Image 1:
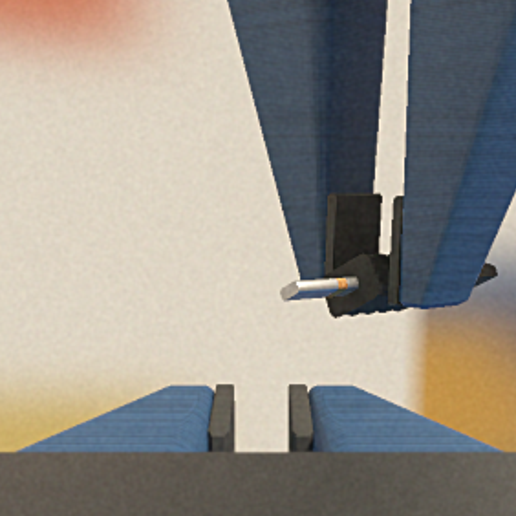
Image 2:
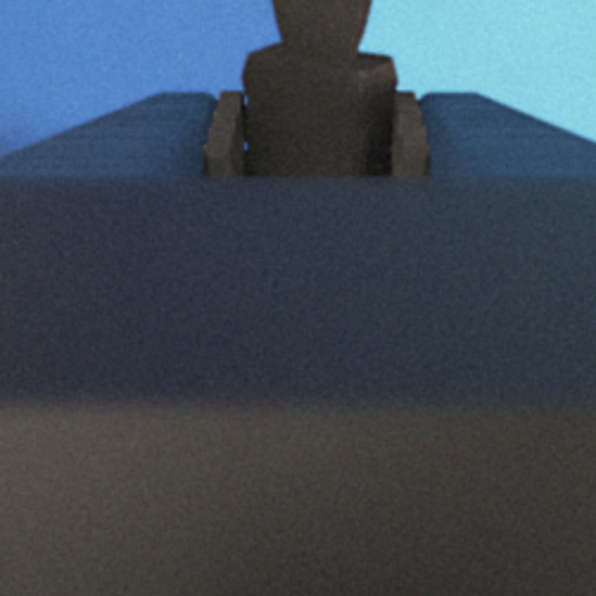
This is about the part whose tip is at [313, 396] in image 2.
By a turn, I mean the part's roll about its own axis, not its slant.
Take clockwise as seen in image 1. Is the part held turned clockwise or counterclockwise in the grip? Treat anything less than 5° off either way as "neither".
Counterclockwise

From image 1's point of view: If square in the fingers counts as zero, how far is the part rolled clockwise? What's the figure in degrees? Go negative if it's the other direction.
-27

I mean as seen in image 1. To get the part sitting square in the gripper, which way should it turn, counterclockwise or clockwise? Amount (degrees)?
Clockwise, 27°
